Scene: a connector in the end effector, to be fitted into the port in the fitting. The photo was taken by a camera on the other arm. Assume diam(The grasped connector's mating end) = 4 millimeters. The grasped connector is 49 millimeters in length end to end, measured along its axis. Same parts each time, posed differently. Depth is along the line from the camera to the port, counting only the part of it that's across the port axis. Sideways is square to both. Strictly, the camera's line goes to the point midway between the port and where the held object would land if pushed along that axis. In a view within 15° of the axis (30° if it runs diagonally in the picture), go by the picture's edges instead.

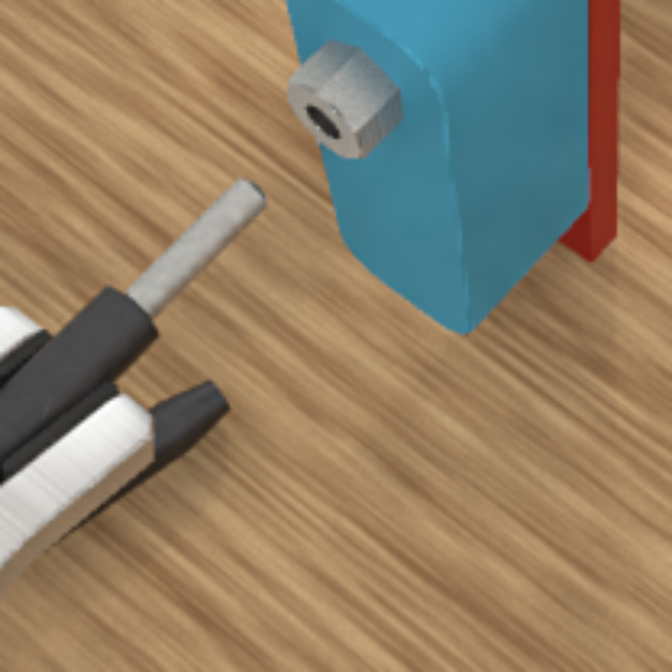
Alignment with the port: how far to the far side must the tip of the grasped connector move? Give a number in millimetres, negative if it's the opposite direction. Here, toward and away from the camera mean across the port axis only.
0

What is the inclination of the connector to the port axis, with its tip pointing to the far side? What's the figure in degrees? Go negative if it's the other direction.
0

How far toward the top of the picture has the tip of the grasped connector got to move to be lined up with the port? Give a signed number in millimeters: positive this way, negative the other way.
0

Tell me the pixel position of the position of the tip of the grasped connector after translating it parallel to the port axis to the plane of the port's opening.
(323, 122)

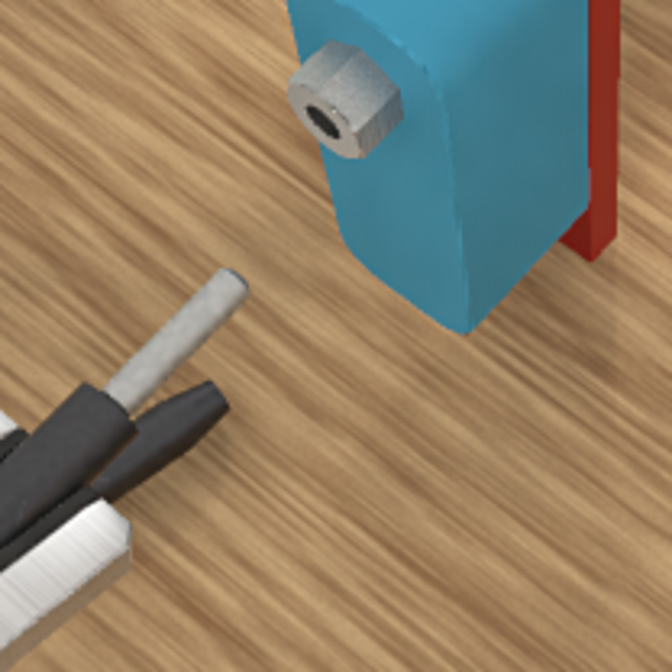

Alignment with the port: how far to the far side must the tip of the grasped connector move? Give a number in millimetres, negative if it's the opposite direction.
6

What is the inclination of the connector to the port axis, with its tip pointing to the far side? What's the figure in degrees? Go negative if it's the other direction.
0

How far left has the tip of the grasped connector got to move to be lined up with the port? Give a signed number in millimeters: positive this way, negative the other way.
5

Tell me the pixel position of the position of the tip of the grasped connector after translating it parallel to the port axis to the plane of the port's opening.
(373, 143)
